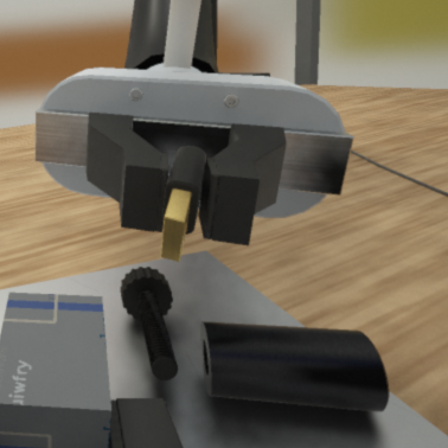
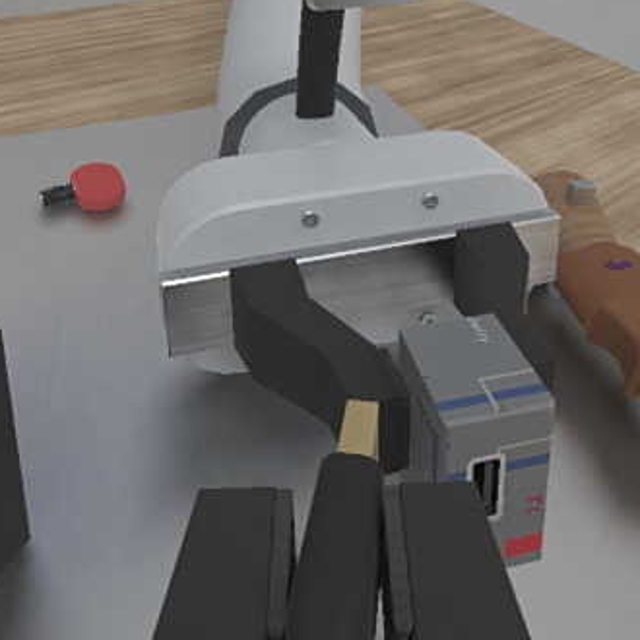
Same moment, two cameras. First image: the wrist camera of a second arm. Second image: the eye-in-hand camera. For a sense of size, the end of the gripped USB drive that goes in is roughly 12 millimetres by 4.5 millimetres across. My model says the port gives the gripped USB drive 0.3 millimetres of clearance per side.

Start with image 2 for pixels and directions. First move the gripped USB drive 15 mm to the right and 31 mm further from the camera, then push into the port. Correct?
No. Swing the gripped USB drive's rear end 17° to the right and 13° further from the camera, pivoting on its tip. Then make that move, and push it straight in.
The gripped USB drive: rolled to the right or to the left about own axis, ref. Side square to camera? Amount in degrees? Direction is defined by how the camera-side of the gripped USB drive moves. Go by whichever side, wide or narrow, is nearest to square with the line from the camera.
7° left
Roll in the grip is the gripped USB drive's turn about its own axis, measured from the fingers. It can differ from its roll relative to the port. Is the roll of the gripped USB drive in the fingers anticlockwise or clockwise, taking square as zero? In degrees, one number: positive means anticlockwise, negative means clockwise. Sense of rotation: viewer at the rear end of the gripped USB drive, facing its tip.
-1
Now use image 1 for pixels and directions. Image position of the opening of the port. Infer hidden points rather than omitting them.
[65, 344]
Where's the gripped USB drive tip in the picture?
[172, 240]
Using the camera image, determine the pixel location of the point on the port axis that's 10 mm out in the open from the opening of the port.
[66, 311]
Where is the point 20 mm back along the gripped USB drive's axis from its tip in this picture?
[184, 192]
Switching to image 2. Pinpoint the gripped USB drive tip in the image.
[362, 437]
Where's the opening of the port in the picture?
[485, 489]
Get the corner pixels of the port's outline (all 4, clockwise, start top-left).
[472, 463], [500, 457], [496, 514], [469, 520]
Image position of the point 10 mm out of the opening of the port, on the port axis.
[511, 543]
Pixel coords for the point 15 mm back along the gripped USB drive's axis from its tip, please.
[348, 525]
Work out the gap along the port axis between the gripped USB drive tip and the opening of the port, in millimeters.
8
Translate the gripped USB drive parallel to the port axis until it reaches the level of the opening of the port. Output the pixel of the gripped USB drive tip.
[350, 397]
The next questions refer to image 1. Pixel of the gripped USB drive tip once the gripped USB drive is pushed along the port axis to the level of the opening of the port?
[180, 263]
